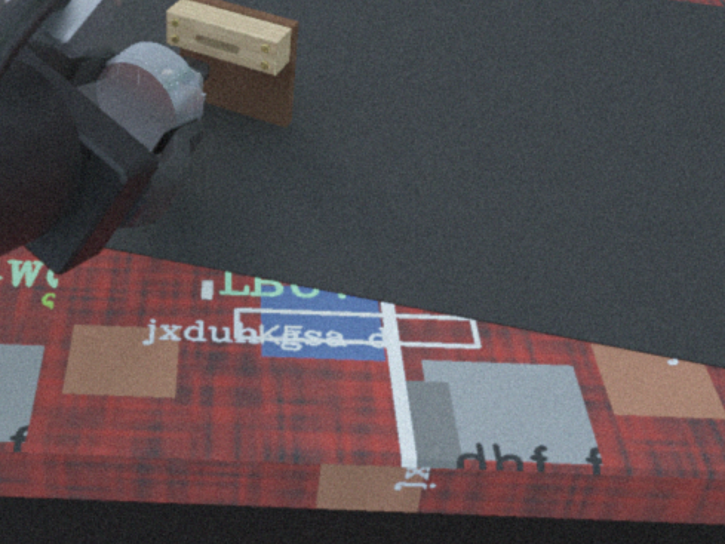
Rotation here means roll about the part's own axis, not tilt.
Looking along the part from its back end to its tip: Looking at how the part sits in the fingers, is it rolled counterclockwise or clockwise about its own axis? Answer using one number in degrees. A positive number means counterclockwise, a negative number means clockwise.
23
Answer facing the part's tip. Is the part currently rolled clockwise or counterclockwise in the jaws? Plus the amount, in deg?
23 deg clockwise
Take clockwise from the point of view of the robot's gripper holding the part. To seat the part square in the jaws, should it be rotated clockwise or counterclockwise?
clockwise
